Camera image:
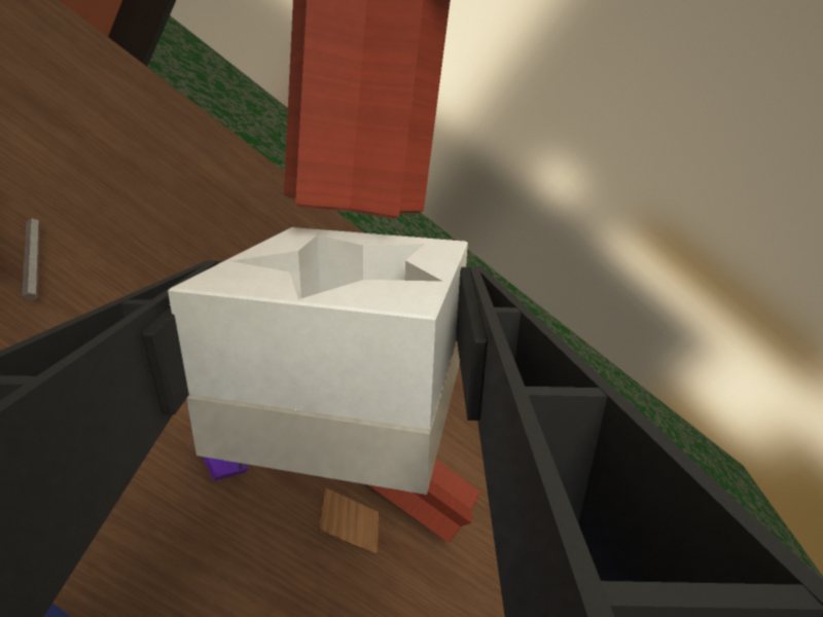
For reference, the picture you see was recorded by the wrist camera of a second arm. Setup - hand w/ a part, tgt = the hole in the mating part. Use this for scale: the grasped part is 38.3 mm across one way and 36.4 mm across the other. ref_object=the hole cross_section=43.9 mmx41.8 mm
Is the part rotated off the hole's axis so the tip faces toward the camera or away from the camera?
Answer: toward

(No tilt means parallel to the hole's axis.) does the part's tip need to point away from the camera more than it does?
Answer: yes

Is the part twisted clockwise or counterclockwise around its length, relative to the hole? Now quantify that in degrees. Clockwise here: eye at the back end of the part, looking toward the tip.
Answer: clockwise, 22°

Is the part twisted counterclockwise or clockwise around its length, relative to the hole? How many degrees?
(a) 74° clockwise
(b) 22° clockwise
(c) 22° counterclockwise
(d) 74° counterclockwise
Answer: b

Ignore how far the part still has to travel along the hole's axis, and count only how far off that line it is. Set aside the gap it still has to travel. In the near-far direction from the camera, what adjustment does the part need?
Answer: Move it nearer the camera.

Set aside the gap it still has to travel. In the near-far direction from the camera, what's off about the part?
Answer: It's too far from the camera.

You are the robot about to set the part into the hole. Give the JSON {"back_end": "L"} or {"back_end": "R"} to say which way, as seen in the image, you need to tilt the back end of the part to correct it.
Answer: {"back_end": "L"}

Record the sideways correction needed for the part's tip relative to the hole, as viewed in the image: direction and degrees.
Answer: Right, 6°

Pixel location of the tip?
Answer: x=352, y=207

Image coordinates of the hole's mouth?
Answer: x=344, y=260

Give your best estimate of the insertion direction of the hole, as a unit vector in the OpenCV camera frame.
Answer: [-0.03, 0.92, 0.38]

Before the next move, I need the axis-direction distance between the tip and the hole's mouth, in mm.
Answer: 5.2 mm

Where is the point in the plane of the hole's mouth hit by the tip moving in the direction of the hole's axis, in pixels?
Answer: x=353, y=227
